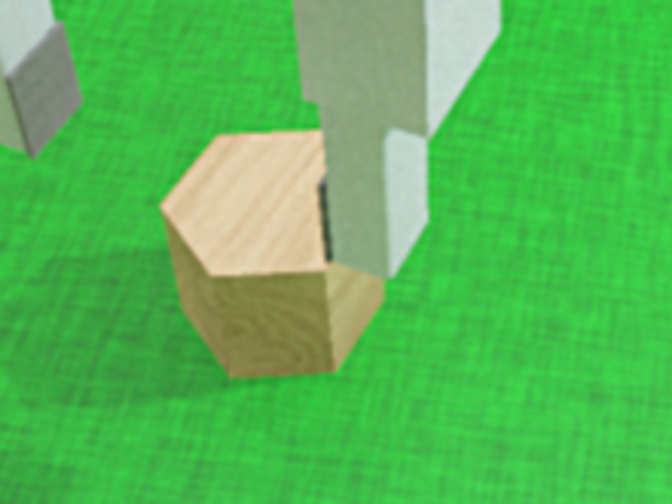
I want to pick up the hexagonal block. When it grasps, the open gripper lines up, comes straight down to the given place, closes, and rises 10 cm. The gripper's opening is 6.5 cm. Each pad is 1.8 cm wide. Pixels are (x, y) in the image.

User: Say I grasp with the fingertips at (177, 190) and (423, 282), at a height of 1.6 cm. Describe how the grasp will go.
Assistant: It's held firmly, and lifts cleanly.
